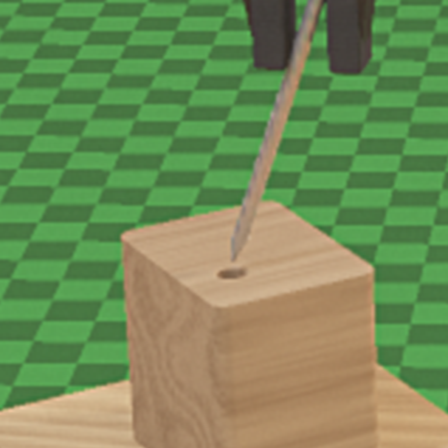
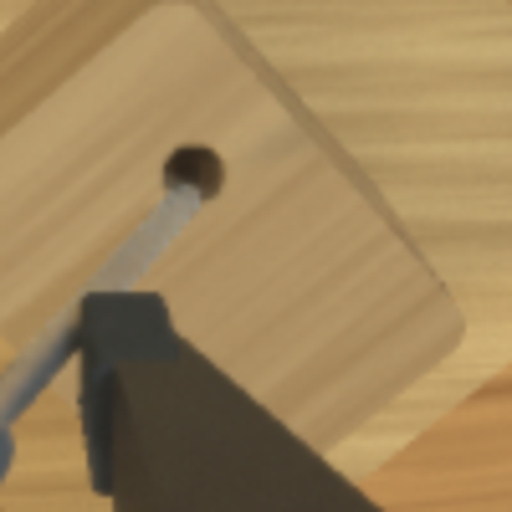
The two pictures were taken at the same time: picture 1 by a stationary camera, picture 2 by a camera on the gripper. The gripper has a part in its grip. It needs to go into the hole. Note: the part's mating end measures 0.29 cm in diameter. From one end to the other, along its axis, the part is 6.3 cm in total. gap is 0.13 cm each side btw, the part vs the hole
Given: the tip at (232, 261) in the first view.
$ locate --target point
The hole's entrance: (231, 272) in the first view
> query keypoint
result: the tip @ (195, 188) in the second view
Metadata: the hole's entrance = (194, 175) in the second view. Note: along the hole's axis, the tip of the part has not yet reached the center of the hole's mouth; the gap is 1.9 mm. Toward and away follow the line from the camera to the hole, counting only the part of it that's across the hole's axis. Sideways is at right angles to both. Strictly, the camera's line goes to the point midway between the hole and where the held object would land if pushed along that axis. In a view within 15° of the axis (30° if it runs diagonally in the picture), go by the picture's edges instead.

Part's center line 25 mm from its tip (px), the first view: (271, 139)
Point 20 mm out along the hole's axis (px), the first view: (226, 167)
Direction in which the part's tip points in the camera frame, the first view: [-0.32, 0.86, 0.41]
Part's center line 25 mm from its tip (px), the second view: (121, 271)
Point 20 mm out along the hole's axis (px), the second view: (221, 244)
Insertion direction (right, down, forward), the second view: [0.00, -0.28, 0.96]
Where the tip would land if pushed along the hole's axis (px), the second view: (193, 182)
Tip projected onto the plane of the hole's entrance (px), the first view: (232, 270)

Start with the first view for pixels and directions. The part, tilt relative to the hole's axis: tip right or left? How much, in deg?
18 degrees left

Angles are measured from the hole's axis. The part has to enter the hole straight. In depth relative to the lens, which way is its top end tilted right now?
Toward the lens

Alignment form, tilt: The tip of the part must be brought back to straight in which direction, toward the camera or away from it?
The tip must be brought back 6° toward the camera.

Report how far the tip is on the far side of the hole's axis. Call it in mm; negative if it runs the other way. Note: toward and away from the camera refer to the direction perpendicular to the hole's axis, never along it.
0.6

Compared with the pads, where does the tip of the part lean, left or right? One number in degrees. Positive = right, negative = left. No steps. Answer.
-19
